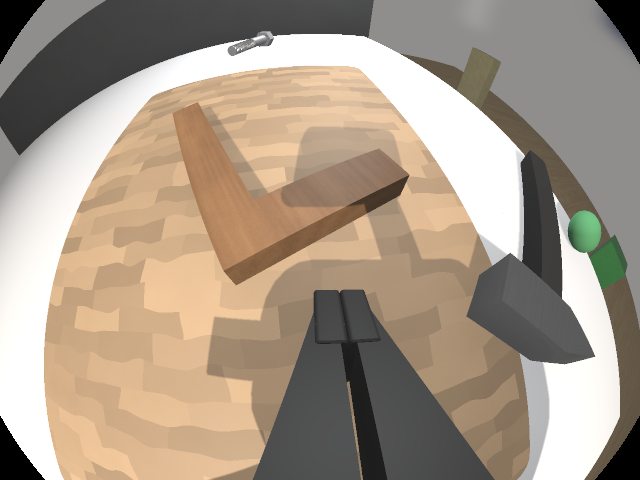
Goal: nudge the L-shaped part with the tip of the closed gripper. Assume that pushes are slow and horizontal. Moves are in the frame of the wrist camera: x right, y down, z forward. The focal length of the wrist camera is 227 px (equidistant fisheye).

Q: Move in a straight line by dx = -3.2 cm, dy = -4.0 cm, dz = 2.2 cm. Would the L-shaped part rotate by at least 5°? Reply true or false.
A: false

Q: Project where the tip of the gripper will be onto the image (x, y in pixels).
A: (263, 209)

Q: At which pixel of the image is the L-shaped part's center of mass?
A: (238, 167)

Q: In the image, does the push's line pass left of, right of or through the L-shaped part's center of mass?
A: Through it

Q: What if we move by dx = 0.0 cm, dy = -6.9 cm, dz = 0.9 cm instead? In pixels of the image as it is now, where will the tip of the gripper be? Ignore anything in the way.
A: (335, 137)

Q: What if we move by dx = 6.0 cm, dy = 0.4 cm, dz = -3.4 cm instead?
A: (530, 335)

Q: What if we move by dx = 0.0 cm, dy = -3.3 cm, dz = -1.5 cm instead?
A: (342, 214)

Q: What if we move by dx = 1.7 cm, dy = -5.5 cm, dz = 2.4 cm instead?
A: (369, 178)
